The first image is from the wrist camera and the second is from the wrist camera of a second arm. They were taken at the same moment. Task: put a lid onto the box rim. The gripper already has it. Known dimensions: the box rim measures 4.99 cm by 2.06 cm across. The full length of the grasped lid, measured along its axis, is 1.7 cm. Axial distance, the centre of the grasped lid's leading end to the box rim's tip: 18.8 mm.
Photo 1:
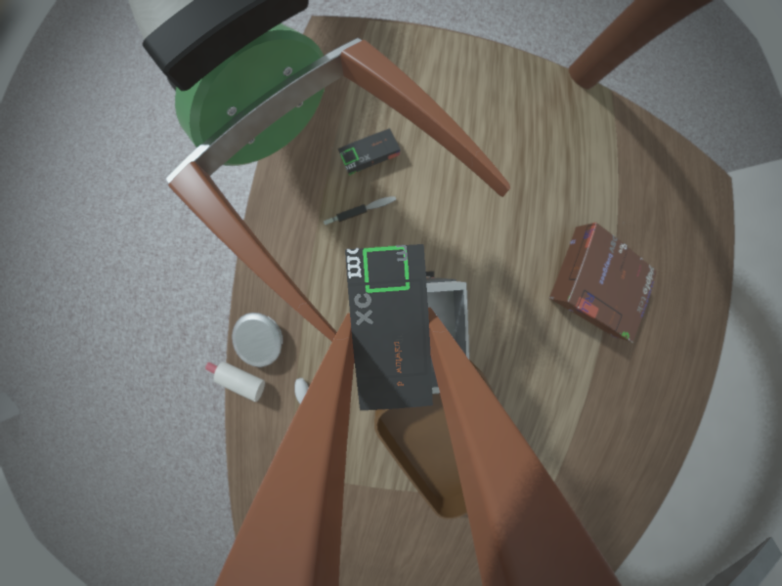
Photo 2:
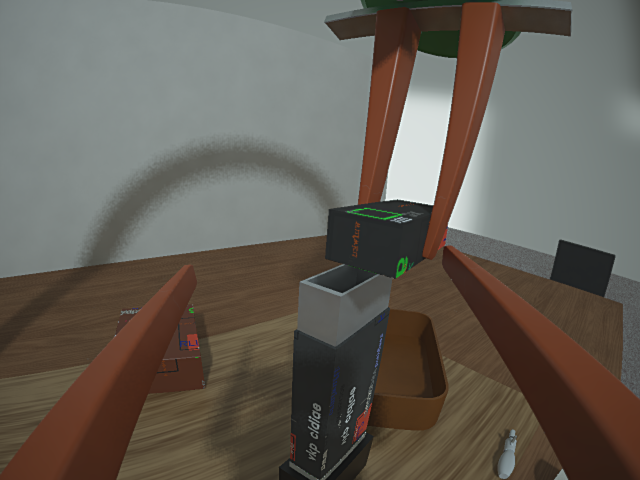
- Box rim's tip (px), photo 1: [446, 340]
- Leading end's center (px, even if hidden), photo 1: [389, 323]
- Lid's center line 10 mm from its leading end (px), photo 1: [390, 328]
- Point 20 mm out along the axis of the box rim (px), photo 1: [456, 351]
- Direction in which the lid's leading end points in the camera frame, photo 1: [-0.01, -0.07, 1.00]
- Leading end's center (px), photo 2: [394, 251]
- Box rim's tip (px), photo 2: [351, 273]
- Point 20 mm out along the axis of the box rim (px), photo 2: [356, 231]
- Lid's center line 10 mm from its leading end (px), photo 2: [397, 225]
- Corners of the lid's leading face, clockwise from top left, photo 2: [324, 259], [393, 234], [444, 245], [395, 279]
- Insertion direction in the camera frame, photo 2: [-0.07, 0.97, 0.25]
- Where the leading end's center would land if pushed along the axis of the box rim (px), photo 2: [387, 297]
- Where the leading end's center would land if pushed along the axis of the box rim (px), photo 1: [389, 316]

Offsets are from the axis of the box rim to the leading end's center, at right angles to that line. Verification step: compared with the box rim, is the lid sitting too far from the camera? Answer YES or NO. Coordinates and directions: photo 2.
NO

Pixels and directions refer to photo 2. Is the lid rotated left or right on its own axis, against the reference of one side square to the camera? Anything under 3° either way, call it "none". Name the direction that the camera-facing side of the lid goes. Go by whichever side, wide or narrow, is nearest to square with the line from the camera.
Left

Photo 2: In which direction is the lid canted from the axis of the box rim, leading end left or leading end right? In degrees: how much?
0°

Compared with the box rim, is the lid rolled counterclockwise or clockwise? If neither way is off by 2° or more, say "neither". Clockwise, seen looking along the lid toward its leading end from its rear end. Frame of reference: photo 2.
neither

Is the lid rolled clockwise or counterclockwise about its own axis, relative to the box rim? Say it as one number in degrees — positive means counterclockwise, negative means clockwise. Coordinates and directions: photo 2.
0
